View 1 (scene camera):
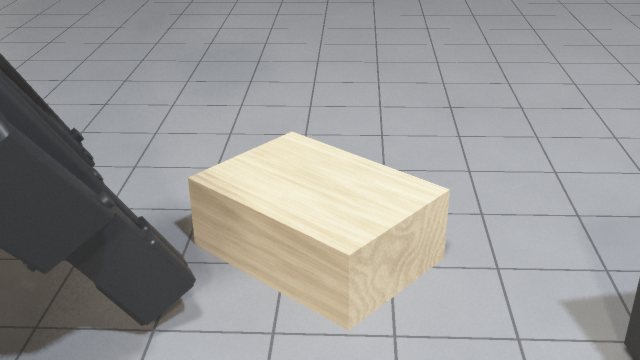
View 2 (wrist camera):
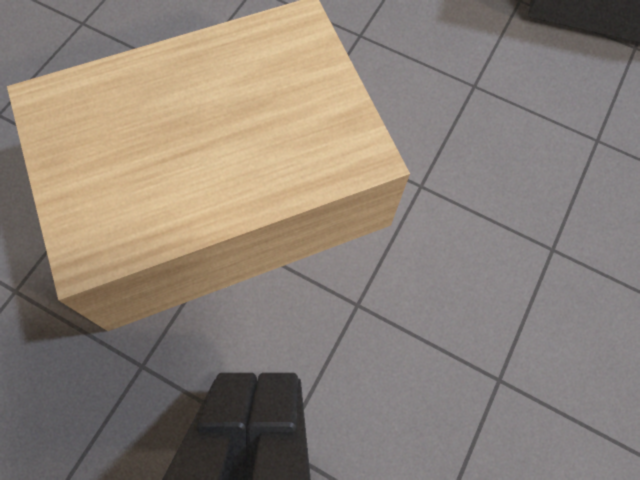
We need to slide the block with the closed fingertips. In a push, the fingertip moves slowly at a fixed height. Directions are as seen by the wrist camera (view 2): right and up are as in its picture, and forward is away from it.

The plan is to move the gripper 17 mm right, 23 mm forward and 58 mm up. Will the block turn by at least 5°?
Yes

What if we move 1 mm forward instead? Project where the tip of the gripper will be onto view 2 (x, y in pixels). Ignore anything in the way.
[258, 418]

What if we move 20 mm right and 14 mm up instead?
[352, 354]

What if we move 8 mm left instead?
[219, 420]

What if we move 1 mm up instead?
[258, 416]
